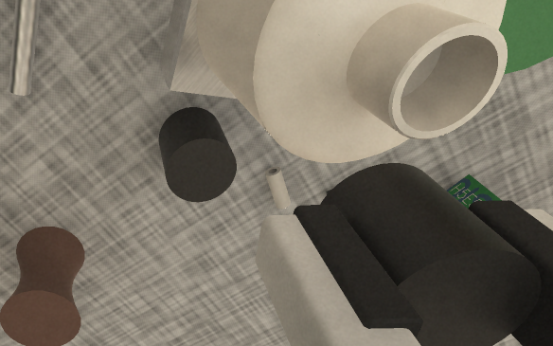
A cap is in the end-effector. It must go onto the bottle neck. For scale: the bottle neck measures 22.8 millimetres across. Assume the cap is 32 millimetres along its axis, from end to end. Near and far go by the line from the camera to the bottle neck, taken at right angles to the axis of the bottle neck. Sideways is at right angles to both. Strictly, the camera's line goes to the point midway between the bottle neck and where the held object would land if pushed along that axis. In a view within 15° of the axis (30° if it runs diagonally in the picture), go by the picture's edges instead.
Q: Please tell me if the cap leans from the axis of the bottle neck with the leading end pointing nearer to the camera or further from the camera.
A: Further
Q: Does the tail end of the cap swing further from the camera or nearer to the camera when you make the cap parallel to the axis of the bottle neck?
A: Further
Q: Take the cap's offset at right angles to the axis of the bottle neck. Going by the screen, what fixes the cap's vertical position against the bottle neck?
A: Bring it higher
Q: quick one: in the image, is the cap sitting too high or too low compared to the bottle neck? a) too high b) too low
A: b
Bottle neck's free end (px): (448, 86)
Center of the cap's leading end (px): (372, 216)
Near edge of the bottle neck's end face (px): (416, 56)
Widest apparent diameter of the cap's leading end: 132 px
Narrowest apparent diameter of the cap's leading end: 90 px
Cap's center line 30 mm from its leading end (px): (449, 306)
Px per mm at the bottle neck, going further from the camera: 3.8
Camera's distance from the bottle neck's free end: 12.1 cm
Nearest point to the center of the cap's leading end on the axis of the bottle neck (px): (459, 91)
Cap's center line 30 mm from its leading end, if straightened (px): (466, 310)
